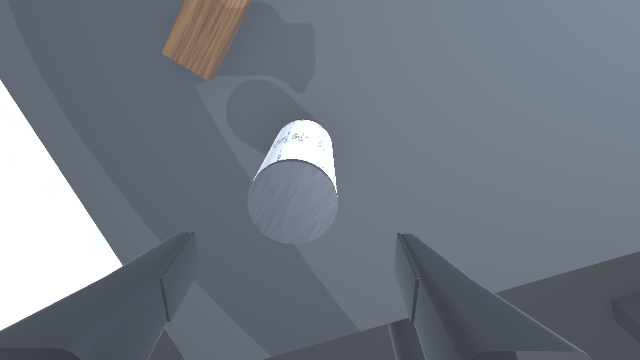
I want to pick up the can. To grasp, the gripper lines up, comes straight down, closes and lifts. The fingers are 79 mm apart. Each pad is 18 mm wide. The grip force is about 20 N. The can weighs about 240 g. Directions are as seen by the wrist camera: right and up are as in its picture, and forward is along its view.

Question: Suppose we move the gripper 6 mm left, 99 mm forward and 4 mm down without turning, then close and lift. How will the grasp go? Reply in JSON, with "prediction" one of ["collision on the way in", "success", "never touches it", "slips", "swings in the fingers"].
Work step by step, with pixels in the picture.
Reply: Open fingertips: (238, 228) and (354, 228)
Their height above the table: 109 mm
Way in: clear.
The fingers overlap it by 25 mm from their tips.
They meet a corner or a slope.
That's too steep for friction to hold.
Answer: {"prediction": "slips"}

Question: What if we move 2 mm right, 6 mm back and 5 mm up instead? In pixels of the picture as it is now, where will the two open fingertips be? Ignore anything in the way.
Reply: (198, 241) and (404, 243)

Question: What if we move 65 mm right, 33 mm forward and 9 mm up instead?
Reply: (351, 219) and (511, 220)

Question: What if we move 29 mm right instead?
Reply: (270, 251) and (468, 252)

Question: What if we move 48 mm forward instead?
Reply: (228, 233) and (376, 233)

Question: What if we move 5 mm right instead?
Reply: (210, 251) and (408, 252)

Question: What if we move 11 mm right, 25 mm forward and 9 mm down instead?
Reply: (240, 258) and (407, 259)
